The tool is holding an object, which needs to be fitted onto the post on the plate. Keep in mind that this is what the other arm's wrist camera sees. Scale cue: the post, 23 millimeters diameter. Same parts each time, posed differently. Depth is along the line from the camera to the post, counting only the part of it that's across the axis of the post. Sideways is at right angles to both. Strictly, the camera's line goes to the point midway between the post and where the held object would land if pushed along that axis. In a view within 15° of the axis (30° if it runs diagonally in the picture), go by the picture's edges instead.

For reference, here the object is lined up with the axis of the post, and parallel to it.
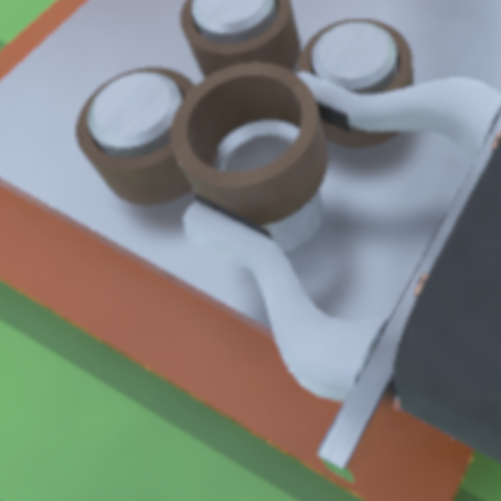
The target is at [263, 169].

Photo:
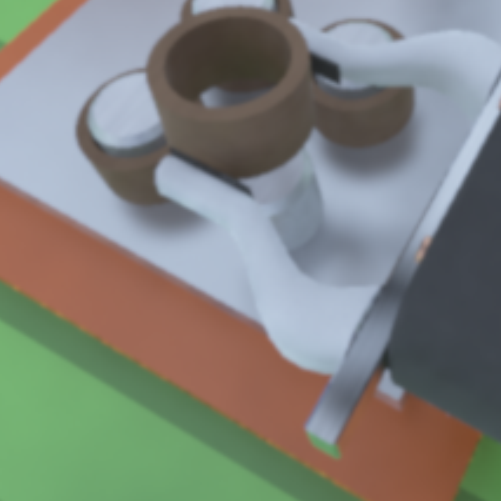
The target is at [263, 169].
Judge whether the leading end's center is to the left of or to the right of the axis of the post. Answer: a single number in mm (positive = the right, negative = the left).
0
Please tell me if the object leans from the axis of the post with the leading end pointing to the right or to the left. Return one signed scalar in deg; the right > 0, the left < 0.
-6
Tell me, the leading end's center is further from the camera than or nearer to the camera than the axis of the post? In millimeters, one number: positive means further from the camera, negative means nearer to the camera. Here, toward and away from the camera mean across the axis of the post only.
+1

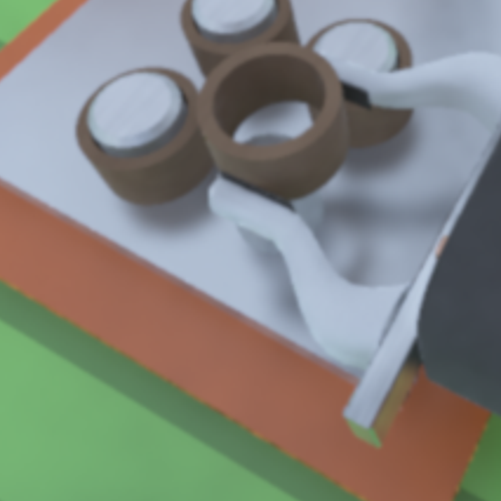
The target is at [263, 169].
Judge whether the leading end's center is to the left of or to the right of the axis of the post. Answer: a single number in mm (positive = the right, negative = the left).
+6
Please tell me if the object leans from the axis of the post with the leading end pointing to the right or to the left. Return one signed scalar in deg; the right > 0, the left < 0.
-1
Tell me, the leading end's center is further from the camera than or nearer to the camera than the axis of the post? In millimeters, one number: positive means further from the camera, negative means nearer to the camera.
+3

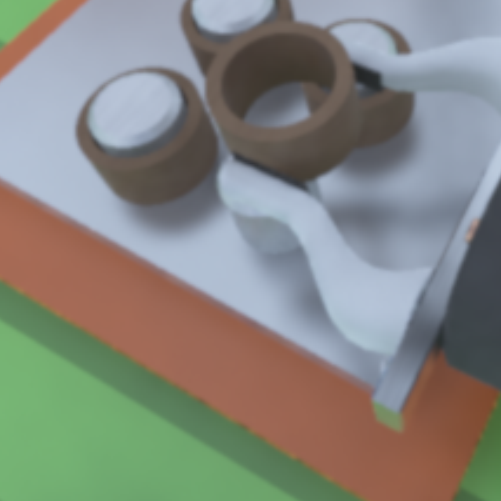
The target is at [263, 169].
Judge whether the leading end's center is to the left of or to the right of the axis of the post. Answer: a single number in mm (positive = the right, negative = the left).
+10
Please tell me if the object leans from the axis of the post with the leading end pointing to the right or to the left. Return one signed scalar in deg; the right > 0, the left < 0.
+1
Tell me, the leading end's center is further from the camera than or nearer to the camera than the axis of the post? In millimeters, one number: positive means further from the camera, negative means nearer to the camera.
+3

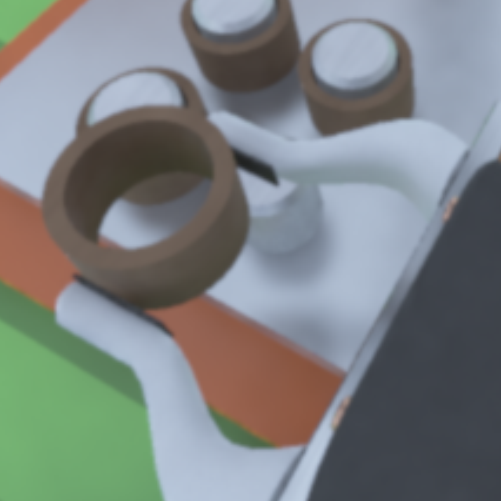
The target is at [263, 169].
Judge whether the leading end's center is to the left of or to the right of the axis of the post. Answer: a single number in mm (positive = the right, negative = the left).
-23
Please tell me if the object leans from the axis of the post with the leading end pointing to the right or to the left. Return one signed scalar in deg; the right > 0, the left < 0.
-3
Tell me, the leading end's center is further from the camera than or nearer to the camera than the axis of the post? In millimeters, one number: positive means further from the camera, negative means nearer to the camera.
-17

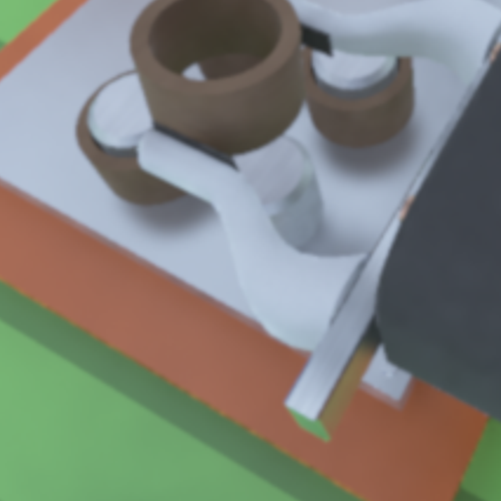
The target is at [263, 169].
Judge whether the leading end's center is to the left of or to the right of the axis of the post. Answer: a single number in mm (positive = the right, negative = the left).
-1
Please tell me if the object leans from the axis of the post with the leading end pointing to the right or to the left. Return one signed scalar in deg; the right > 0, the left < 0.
-7
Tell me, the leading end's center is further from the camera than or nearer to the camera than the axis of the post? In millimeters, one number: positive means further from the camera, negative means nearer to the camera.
+2

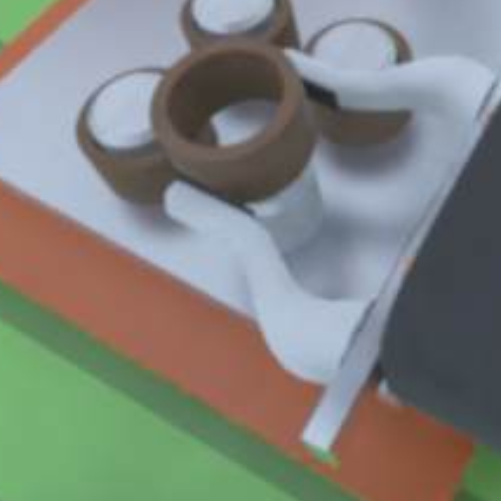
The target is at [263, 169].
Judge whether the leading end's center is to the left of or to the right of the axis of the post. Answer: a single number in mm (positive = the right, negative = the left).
-1
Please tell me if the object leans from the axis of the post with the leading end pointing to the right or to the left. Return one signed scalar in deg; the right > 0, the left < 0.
+2
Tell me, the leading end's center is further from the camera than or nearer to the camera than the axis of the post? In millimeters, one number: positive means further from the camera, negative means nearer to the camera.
+2

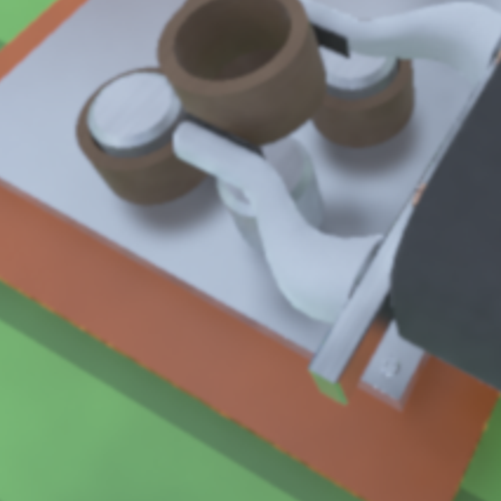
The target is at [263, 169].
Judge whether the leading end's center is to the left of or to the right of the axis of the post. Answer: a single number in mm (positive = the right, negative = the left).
+5
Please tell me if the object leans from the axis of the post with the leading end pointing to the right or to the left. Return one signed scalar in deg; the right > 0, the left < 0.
+4
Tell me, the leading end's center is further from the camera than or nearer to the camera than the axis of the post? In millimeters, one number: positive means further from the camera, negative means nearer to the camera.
+8
